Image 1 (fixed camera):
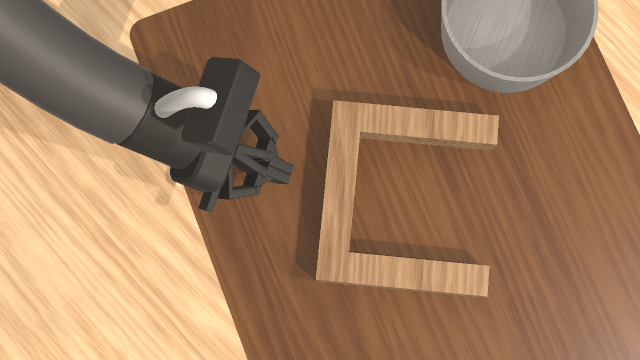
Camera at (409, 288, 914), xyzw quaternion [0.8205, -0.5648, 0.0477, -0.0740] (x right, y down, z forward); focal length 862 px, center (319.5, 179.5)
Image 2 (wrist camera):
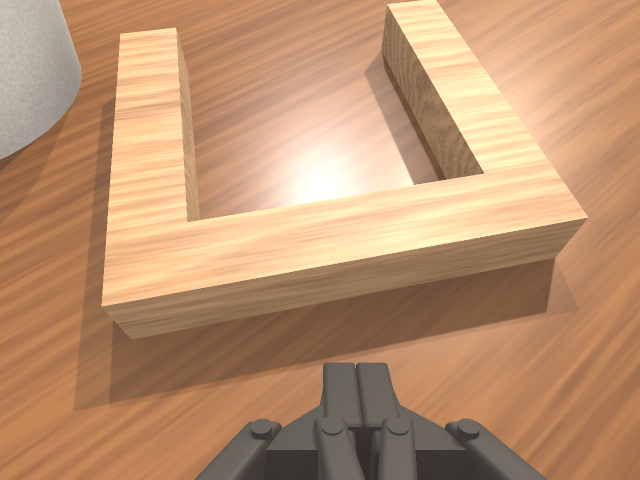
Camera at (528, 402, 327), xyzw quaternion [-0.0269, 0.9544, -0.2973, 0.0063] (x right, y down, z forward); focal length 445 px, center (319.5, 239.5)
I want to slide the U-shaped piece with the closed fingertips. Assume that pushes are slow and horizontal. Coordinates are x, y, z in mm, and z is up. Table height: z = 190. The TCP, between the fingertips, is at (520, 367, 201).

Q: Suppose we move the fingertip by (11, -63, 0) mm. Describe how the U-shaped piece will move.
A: It slides along with almost no turn.

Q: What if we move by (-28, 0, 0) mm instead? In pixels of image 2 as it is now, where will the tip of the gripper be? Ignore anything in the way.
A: (455, 401)

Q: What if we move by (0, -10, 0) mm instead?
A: (354, 360)
